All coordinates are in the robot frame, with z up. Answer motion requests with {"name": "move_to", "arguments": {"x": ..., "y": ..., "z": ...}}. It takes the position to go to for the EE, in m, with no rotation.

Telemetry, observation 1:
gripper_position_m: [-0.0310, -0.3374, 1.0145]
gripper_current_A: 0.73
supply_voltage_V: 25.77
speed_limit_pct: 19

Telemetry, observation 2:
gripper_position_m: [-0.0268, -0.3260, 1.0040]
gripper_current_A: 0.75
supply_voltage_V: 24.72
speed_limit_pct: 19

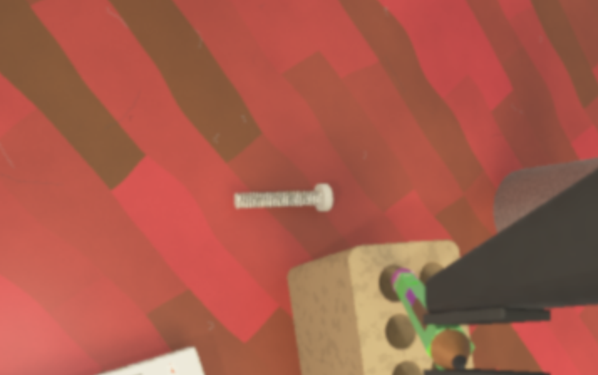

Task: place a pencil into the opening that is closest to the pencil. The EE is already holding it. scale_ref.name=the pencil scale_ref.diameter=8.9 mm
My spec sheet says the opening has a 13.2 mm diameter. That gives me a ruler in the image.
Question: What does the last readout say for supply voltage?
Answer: 24.72 V
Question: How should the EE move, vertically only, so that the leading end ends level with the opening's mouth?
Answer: {"name": "move_to", "arguments": {"x": -0.0268, "y": -0.3260, "z": 1.0009}}
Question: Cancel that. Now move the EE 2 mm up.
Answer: {"name": "move_to", "arguments": {"x": -0.0268, "y": -0.3260, "z": 1.0060}}
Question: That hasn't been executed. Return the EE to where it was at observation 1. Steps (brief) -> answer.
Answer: Now at [-0.0268, -0.3260, 1.0040]
Move by [-0.0042, -0.0114, 0.0105]
x: -0.0268 - 0.0042 = -0.0310
y: -0.3260 - 0.0114 = -0.3374
z: 1.0040 + 0.0105 = 1.0145
Answer: {"name": "move_to", "arguments": {"x": -0.0310, "y": -0.3374, "z": 1.0145}}
